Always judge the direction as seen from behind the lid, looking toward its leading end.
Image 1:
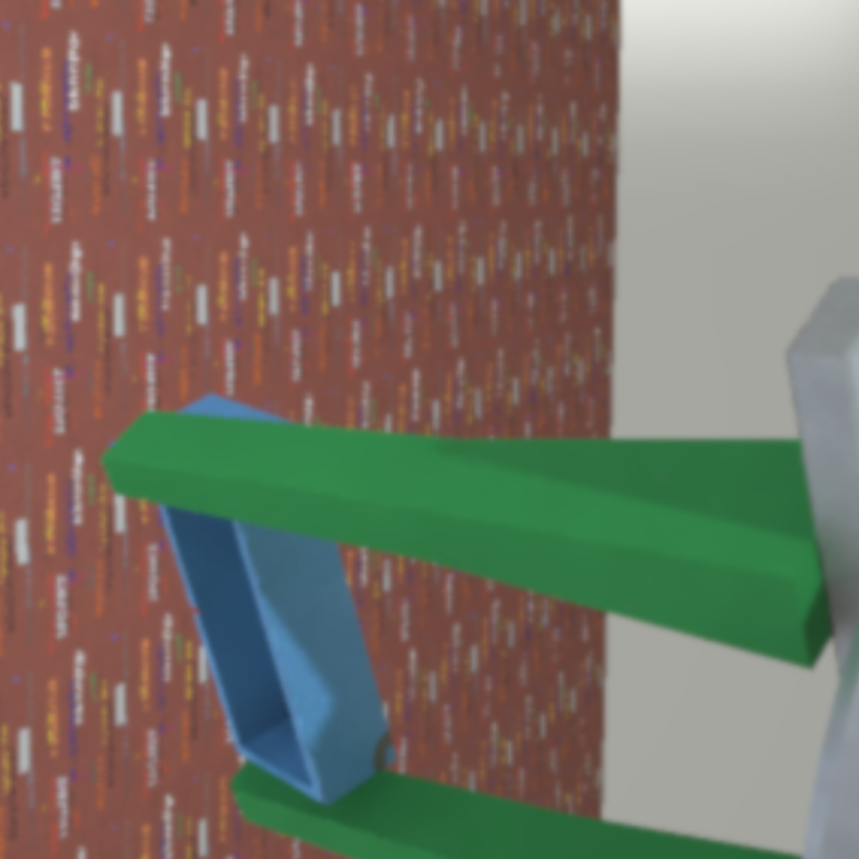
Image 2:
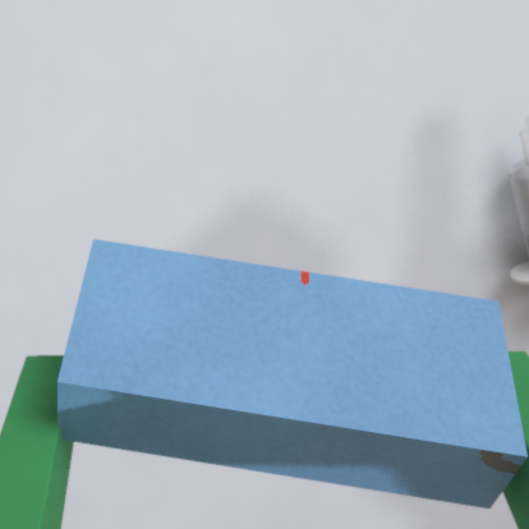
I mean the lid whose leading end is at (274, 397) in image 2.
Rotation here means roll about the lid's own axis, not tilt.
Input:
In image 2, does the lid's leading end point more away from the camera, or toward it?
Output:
Away
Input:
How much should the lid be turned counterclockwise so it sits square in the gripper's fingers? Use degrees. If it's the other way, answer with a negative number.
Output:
6.9
